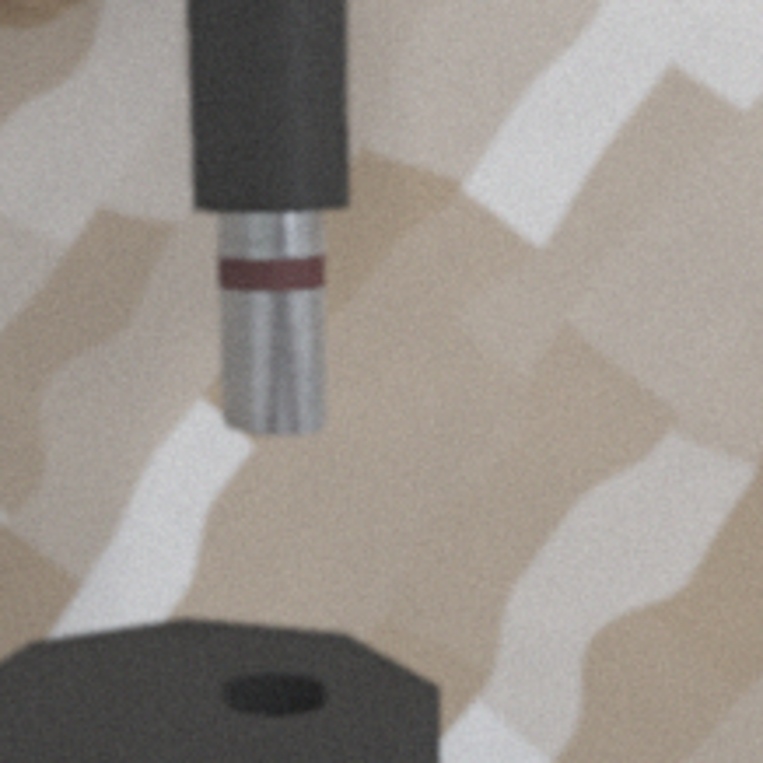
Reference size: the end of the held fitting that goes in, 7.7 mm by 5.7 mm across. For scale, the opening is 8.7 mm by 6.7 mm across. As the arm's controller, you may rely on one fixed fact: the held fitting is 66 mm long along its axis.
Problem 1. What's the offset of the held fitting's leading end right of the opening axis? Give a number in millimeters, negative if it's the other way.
0.5

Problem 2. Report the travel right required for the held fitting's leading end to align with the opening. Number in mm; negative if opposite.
-0.5

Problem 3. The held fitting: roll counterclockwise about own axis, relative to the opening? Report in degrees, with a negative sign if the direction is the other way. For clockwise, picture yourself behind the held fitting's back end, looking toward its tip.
37

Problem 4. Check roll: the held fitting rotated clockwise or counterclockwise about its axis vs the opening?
counterclockwise

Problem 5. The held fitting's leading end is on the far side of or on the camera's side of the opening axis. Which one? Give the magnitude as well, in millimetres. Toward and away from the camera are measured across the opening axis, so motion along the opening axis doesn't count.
1.4 mm to the far side

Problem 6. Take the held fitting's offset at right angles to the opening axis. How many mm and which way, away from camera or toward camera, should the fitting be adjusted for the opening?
1.4 mm toward the camera.

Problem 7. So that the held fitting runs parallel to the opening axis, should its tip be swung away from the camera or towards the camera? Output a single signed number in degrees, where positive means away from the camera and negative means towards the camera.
-1

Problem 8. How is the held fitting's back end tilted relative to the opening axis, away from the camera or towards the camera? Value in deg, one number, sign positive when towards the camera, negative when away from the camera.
1

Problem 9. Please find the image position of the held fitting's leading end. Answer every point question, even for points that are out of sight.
[274, 426]

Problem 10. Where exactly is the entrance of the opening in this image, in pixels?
[274, 691]

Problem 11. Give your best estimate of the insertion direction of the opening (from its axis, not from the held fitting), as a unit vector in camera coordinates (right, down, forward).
[0.05, 0.98, 0.19]

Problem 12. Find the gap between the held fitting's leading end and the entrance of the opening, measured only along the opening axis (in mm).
18.1

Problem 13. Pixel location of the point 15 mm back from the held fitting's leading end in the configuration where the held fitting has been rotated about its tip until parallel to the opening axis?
[268, 199]

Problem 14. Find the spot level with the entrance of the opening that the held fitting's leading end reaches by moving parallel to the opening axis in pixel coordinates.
[280, 684]
